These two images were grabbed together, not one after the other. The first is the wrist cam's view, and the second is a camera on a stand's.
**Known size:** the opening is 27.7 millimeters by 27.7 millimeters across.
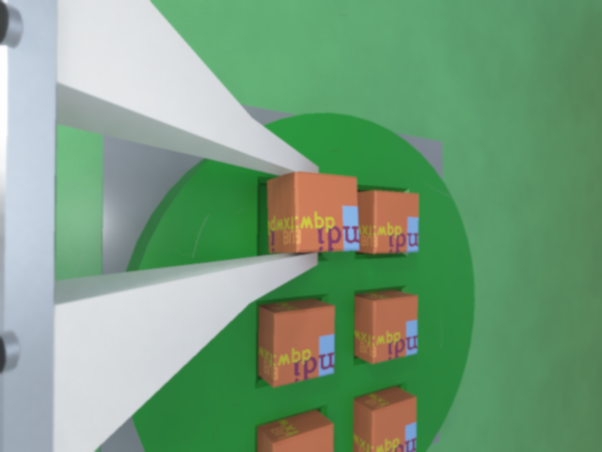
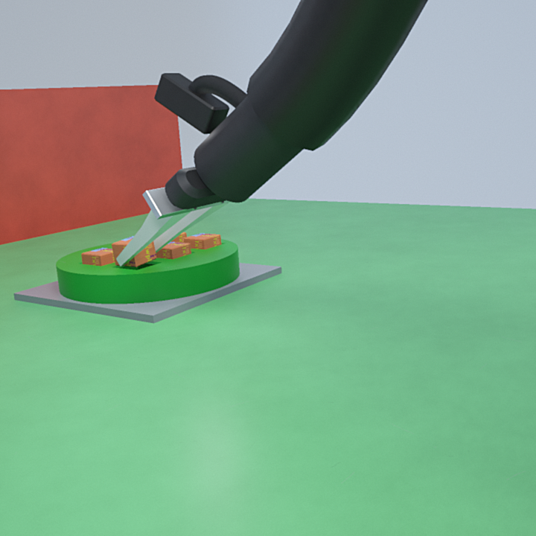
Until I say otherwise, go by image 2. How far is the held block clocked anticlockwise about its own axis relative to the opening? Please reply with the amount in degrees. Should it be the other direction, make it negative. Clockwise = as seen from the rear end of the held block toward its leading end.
0

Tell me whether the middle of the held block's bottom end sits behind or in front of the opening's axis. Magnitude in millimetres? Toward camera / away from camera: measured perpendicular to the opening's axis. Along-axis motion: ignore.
in front, 1.2 mm

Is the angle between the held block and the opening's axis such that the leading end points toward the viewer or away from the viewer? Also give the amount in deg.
away, 2°

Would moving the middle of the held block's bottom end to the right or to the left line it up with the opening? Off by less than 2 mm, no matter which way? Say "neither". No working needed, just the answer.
neither

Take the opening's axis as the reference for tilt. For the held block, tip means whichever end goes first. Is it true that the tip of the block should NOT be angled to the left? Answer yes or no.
no

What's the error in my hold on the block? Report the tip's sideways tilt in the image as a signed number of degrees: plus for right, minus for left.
4°
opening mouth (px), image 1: [295, 220]
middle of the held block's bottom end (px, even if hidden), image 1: [297, 217]
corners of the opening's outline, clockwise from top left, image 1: [262, 182], [325, 186], [325, 256], [261, 258]
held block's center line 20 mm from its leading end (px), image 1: [329, 212]
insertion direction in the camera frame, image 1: [-0.51, -0.01, 0.86]
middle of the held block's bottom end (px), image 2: [136, 262]
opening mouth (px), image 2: [137, 264]
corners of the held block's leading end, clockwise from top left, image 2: [116, 265], [136, 258], [155, 259], [136, 267]
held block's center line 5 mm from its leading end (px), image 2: [135, 256]
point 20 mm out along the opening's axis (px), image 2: [134, 242]
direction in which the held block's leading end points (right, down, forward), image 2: [0.13, 0.96, 0.26]
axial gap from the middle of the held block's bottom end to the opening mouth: 2.5 mm
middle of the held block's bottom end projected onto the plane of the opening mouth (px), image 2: [136, 265]
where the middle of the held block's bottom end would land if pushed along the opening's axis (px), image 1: [294, 217]

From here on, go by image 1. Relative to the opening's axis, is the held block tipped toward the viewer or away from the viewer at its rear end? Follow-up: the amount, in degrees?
away, 2°

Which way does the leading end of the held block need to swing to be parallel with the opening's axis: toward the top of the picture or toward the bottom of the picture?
up

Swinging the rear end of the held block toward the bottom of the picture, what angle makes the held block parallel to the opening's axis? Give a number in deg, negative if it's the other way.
4
